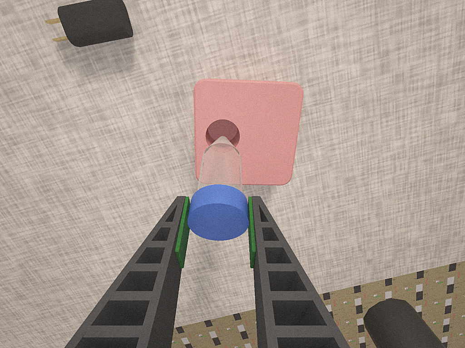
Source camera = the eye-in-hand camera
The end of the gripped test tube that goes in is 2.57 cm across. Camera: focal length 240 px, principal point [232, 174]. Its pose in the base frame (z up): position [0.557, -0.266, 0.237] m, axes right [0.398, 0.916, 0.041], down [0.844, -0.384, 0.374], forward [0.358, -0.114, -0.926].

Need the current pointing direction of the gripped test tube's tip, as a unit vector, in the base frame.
[-0.30, 0.17, -0.94]

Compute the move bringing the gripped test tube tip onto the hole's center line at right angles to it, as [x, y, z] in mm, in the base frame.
[0.0, 0.0, 0.0]

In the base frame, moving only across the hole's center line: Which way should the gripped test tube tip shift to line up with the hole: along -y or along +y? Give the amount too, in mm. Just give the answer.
0.0 mm

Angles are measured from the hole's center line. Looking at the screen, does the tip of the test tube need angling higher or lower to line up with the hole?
Lower

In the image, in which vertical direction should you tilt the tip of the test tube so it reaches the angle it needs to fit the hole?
Down

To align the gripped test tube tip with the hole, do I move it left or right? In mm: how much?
0.0 mm

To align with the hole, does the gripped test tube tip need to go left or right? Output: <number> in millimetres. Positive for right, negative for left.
0.0

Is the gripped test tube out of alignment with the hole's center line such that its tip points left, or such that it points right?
right

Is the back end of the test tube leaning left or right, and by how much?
Left, 2°
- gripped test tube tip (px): [222, 139]
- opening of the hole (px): [222, 136]
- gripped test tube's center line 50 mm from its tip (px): [220, 187]
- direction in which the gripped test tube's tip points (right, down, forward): [0.00, -0.67, 0.75]
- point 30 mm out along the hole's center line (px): [222, 147]
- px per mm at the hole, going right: 1.3

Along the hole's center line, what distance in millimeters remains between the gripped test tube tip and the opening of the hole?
Unclear when looking along the axis: roughly 6 to 26 mm. A side view would settle it.
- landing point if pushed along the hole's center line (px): [222, 136]
